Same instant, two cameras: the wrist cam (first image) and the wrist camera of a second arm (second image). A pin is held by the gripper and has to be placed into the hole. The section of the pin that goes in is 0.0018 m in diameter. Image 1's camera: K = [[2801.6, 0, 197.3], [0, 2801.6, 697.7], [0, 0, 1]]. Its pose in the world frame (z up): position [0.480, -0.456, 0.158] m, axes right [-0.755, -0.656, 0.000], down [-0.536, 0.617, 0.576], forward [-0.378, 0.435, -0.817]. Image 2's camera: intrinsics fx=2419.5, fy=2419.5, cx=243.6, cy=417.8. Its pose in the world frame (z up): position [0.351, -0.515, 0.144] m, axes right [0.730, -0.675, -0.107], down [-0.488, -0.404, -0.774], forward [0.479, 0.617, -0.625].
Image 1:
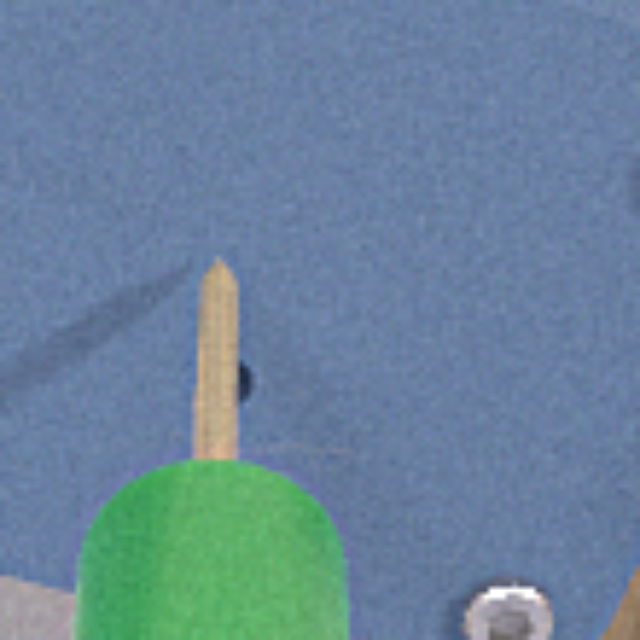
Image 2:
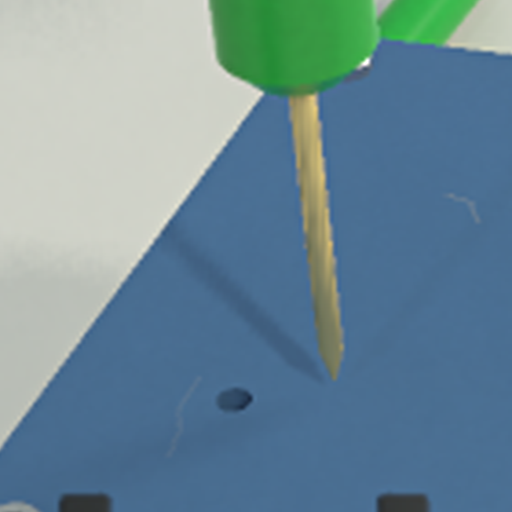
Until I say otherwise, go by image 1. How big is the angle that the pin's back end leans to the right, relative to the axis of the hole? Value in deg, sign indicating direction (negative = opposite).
-1
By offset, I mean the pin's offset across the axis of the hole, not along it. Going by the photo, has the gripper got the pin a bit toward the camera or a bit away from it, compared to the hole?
A bit toward the camera, 7.4 mm.
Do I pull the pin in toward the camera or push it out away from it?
Push it out away from the camera, 7.4 mm.
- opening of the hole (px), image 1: (226, 383)
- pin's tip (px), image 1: (219, 260)
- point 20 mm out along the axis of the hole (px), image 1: (230, 604)
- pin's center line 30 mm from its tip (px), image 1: (211, 609)
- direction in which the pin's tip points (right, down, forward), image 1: [0.02, -0.58, 0.81]
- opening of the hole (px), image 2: (233, 400)
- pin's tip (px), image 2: (334, 380)
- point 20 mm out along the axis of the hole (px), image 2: (201, 168)
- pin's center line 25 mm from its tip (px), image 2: (300, 76)
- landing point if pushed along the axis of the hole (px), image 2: (335, 394)
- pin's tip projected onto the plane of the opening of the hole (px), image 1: (219, 248)
